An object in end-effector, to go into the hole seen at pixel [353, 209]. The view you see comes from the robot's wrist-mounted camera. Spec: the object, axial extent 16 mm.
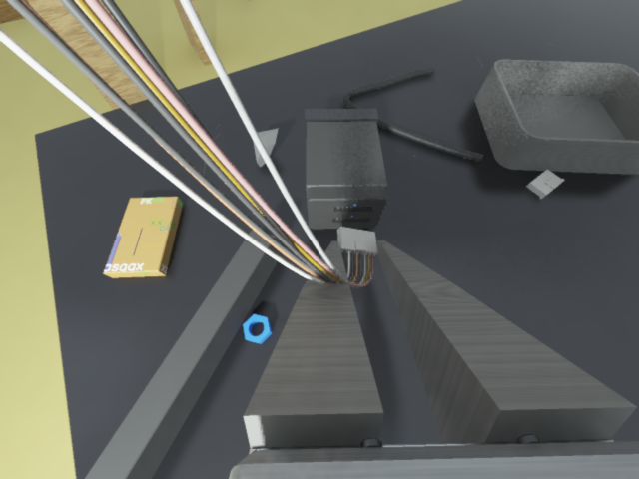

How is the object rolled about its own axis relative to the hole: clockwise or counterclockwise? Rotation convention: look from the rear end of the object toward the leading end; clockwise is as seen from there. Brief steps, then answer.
Across its leading end, its midline runs from [338, 228] to [373, 233]
Matched to the hole, that would run from [337, 231] to [375, 230]
So it's rolled about 22° clockwise
So: Clockwise
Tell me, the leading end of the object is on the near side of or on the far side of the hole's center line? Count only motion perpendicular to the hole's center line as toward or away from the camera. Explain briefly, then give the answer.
Leading end at [356, 230], hole at [353, 209]
Gap along the axis ≈ 14.2 mm
Pushed straight in, it lands at [354, 213]
Its miss has a component of 4.3 px to the far side
Scale that way ≈ 0.77 px/mm
Offset = 4.3 / 0.77 = 5.6 mm
So: Far side
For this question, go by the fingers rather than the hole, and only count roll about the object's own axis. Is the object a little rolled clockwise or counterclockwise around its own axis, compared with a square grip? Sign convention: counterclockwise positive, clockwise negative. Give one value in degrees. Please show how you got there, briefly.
Across its leading end, its midline runs from [338, 228] to [373, 233]
Square in the fingers, that would run from [337, 231] to [375, 230]
So it's rolled about 22° clockwise
So: -22
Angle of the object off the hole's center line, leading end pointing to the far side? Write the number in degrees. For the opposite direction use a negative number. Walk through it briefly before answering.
If it were straight, the object would be seen about 62° from end-on
It's seen about 64° from end-on
Its rear end leans 64 - 62 = 2° to the far side, so its leading end points to the near side
So: -2
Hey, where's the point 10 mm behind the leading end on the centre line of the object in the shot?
[357, 244]
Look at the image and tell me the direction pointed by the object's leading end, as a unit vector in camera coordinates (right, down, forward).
[-0.04, -0.91, 0.42]
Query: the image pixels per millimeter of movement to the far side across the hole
0.8
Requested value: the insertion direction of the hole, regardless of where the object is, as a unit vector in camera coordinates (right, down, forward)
[-0.02, -0.89, 0.45]
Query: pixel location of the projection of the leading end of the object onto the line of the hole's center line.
[355, 226]
